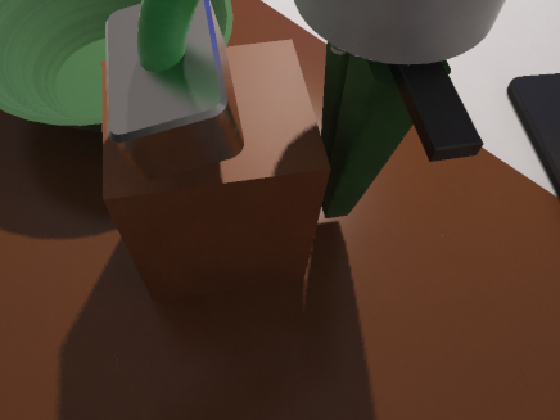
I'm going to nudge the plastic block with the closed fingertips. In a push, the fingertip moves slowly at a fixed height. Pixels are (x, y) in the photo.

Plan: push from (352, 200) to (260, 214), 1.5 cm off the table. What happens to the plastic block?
It slides along with almost no turn.

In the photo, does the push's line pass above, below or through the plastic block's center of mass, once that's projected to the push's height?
Through it

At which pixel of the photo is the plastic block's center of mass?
(215, 183)

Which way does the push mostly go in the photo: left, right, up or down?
left
